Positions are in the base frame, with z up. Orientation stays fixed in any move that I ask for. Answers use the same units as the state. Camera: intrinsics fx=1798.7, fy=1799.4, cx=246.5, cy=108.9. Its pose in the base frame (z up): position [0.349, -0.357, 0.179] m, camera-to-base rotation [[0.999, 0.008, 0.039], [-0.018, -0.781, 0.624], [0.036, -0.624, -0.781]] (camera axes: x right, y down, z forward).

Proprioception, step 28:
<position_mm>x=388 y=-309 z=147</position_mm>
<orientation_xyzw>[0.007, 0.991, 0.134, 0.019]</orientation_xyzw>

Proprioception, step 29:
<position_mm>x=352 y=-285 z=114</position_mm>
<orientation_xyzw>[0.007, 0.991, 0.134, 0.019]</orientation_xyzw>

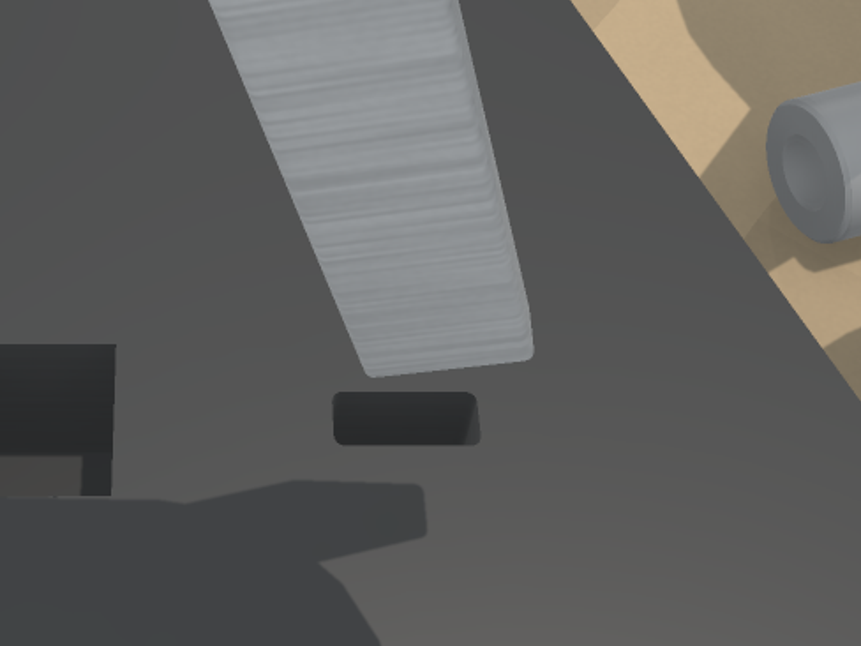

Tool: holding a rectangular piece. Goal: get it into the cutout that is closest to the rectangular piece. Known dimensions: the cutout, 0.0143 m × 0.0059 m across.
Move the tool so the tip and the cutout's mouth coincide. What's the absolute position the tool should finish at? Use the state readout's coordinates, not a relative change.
x=352 y=-276 z=86
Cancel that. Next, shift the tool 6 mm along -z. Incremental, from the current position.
x=0 y=0 z=-6
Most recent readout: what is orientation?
[0.007, 0.991, 0.134, 0.019]
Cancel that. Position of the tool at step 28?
x=388 y=-309 z=147
